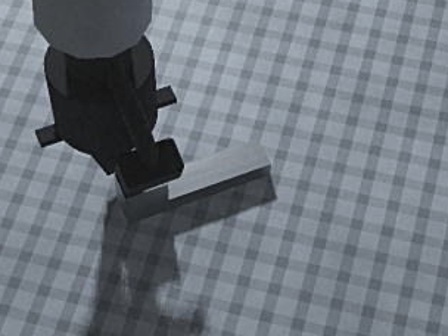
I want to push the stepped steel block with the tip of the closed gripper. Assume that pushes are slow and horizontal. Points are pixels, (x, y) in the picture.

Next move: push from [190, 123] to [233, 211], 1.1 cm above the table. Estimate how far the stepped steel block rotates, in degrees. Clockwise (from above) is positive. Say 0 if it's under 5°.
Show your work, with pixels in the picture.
In the picture, it goes mostly down.
The center of mass is at [178, 182].
The push's line passes right of the center of mass.
Pushing down, right of the center of mass, turns it clockwise.
Answer: 50
